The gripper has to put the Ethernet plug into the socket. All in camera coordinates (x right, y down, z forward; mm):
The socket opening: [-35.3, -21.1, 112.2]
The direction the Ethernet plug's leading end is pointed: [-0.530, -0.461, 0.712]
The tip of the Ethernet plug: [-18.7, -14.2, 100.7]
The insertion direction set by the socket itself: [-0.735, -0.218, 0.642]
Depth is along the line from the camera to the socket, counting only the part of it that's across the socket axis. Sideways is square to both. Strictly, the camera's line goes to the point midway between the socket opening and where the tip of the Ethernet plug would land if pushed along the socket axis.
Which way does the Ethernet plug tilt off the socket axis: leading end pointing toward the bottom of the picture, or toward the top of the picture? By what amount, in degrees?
16 degrees up
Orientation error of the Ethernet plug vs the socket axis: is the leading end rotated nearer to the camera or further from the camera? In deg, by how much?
11 degrees further
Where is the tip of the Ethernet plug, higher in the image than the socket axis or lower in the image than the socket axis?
lower
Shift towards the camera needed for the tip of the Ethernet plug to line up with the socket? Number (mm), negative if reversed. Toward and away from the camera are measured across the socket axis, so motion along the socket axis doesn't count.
2.4
